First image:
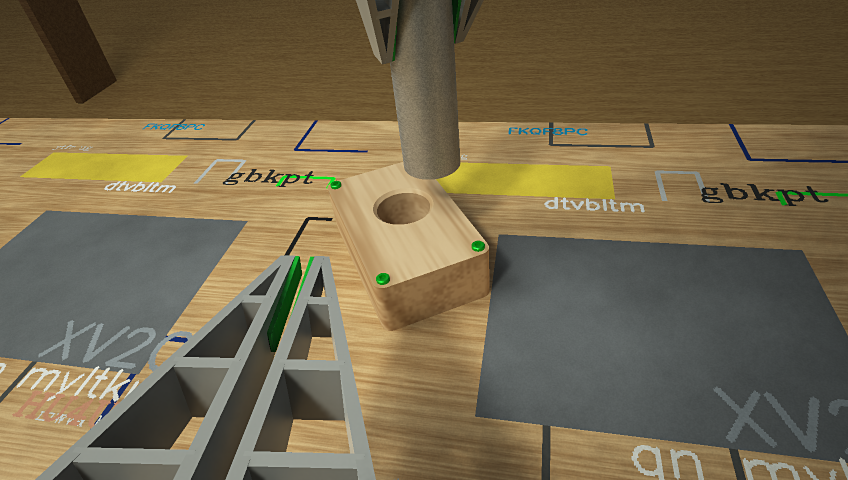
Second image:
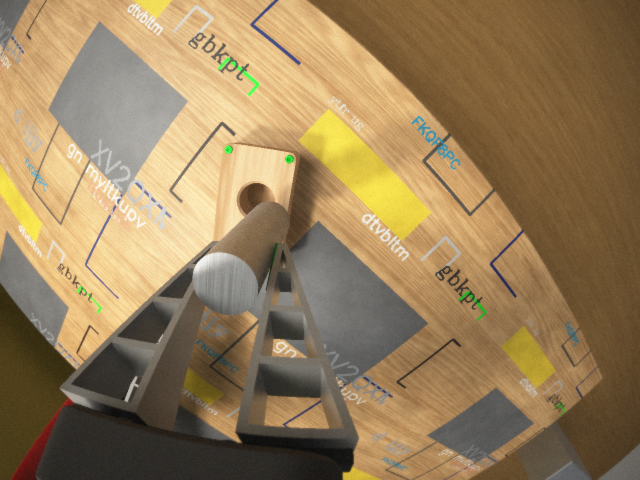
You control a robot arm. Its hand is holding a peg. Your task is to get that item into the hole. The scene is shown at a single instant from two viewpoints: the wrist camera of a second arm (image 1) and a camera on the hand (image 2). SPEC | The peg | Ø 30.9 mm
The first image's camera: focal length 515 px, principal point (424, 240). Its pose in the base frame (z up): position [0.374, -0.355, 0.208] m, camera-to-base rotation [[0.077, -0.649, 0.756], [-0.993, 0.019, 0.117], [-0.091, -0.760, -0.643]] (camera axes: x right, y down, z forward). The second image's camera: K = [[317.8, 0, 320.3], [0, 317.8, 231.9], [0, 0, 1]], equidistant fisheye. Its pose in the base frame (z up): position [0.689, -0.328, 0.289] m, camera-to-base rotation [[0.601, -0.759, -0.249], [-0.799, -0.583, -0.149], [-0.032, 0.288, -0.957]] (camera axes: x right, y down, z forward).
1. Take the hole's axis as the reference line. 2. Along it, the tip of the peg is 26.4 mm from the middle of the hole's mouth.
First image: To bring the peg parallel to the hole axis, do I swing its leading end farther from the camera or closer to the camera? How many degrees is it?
0°
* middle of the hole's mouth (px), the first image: (403, 205)
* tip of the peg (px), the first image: (432, 163)
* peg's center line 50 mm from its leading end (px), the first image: (423, 74)
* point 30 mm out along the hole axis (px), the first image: (396, 161)
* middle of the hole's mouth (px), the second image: (256, 201)
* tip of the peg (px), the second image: (269, 221)
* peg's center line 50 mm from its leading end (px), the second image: (254, 241)
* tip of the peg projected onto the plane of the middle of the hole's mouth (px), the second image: (275, 213)
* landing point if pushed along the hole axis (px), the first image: (435, 202)
